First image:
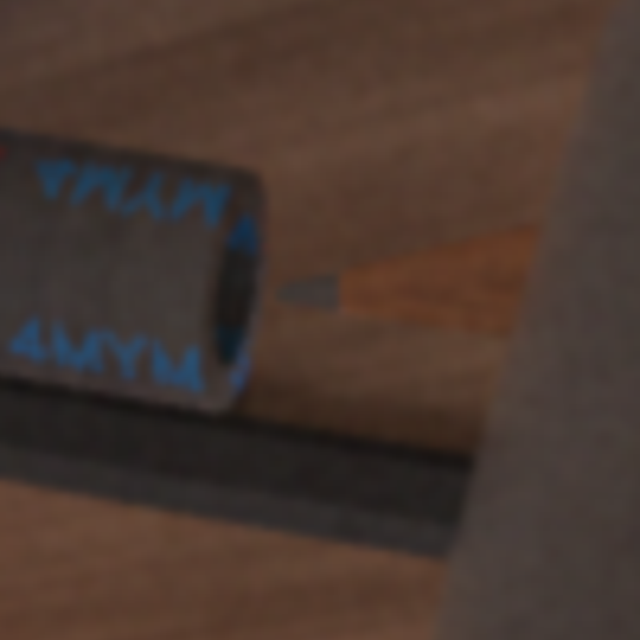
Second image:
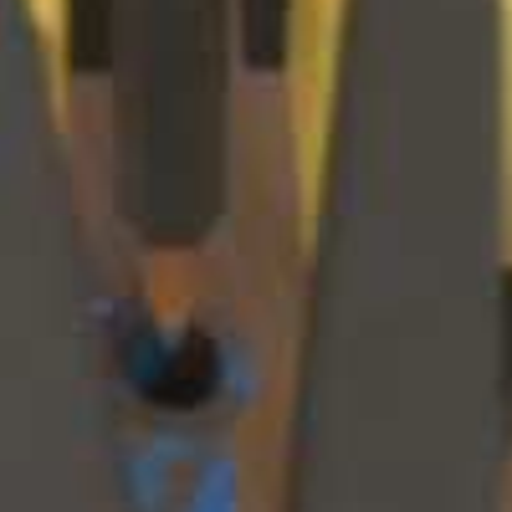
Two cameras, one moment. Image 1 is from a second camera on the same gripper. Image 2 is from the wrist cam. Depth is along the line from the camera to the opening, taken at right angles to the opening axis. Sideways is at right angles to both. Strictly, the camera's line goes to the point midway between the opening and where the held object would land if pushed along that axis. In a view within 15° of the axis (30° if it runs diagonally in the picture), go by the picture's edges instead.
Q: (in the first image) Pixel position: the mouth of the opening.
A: x=236, y=290
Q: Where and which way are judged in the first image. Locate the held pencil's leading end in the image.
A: x=277, y=293
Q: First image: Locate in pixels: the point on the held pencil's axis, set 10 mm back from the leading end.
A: x=464, y=286
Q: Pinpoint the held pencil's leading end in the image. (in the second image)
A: x=171, y=345
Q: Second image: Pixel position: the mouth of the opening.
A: x=171, y=360
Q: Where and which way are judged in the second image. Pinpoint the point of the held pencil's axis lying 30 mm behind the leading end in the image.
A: x=171, y=64
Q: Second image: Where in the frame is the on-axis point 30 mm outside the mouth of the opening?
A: x=289, y=96
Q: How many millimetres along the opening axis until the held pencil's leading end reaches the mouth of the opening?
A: 2 mm
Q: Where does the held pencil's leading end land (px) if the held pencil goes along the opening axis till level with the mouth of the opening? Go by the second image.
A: x=163, y=363
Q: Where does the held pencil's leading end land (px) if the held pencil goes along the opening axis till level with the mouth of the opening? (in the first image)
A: x=233, y=286
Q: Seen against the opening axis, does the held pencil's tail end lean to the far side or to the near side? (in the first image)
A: Near side
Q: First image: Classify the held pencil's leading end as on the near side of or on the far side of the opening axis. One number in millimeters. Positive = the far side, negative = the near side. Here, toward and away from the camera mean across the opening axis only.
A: -1
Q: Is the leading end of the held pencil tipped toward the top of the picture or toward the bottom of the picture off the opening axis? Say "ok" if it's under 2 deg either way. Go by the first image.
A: Down
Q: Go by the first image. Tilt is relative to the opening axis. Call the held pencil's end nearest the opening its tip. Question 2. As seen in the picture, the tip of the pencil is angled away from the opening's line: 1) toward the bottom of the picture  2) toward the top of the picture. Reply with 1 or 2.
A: 1
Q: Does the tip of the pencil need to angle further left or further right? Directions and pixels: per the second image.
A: Further left
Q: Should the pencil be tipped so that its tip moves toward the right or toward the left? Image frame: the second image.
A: Its tip should move toward the left.
